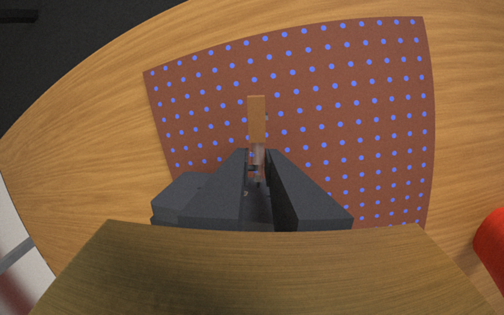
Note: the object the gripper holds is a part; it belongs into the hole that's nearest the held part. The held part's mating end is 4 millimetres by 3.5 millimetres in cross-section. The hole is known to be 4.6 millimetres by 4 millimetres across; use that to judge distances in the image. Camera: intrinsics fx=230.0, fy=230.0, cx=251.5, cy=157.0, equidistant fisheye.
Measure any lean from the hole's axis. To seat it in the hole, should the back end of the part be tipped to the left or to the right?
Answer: right

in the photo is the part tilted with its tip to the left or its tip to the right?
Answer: right

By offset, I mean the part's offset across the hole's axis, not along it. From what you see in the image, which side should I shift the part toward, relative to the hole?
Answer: The right

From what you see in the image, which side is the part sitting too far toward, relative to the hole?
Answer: The left

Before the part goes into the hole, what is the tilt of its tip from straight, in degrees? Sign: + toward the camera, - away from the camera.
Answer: -3°
